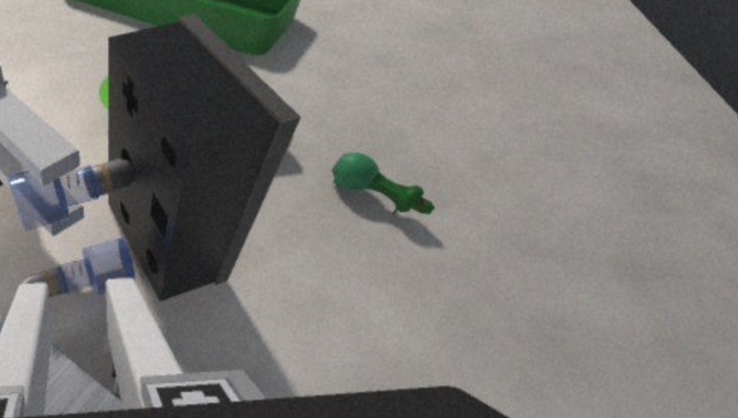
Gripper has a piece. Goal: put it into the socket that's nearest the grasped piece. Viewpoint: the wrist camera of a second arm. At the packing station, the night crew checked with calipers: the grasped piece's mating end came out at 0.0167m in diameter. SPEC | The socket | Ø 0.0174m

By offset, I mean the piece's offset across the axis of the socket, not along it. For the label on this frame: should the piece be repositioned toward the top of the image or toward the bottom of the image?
Top
